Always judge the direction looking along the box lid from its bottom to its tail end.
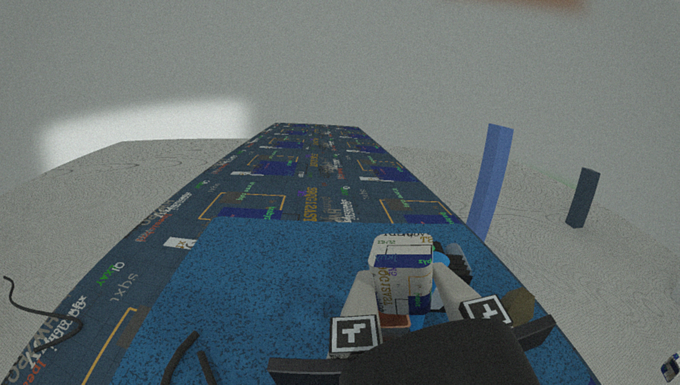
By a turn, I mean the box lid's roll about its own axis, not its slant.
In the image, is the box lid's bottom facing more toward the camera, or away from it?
Away
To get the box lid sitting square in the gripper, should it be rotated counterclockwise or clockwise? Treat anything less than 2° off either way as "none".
Clockwise
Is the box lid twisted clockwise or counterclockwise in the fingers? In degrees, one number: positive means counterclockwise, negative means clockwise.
18
